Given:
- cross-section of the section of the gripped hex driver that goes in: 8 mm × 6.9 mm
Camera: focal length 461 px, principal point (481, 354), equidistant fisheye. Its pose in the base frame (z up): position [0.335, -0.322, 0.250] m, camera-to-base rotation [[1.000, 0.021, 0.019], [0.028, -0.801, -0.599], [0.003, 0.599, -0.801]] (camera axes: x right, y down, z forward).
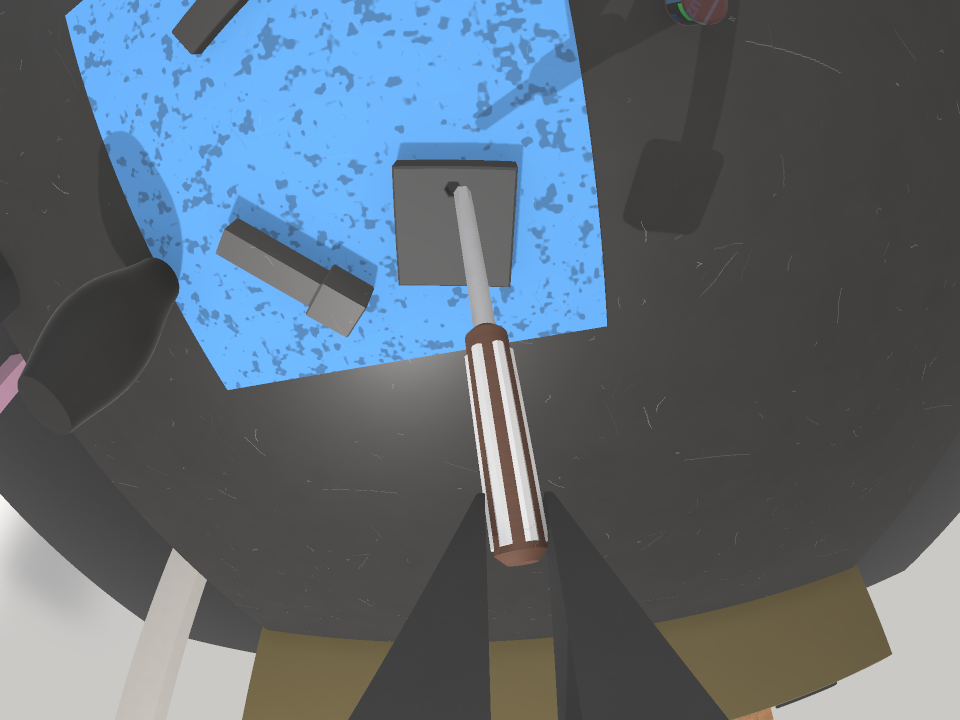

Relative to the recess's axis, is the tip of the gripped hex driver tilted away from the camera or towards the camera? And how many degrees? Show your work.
Tip at (462, 191)
50 mm back along its center line: (474, 267)
If it were straight, that would be at (457, 230)
The difference has a component of 38.2 px away from the camera
At about 2.41 px/mm, that's 38.2 / 2.41 = 15.9 mm
Its rear end leans asin(15.9 / 50) = 19° that way, so its tip points towards the camera
Answer: 19° towards

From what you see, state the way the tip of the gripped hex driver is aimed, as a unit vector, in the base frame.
[-0.13, 0.34, -0.93]

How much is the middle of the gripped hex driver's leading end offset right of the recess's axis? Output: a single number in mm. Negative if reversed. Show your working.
Tip at (462, 191), recess at (453, 189)
Gap along the axis ≈ 25.0 mm
Pushed straight in, it lands at (463, 178)
Its miss has a component of 8.6 px right
Scale that way ≈ 1.94 px/mm
Offset = 8.6 / 1.94 = 4.4 mm
Answer: 4.4

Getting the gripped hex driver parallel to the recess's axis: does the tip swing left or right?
Right

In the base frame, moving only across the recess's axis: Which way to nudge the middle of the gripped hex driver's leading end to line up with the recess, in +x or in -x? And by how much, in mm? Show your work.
Move right ≈ -4.4 mm, along [0.99, -0.14, 0.00]
Move away from the camera ≈ 6.9 mm, along [-0.14, -0.99, 0.00]
x: -4.4 × 0.99 + 6.9 × -0.14 = -5.3 mm
Answer: 5.3 mm -x

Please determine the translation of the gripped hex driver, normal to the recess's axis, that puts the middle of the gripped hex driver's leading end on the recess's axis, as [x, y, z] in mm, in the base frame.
[-5.4, -6.2, 0.0]

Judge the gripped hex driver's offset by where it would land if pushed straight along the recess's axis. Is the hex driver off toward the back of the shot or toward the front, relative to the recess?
Toward the front

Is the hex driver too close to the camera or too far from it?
Too close

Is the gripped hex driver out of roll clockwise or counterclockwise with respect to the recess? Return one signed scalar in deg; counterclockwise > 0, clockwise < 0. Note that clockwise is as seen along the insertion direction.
1

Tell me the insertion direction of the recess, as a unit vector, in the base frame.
[0.00, 0.00, -1.00]
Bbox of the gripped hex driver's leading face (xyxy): [455, 186, 468, 196]
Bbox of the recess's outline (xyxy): [445, 182, 461, 196]
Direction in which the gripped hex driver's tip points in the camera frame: [-0.13, -0.83, 0.54]
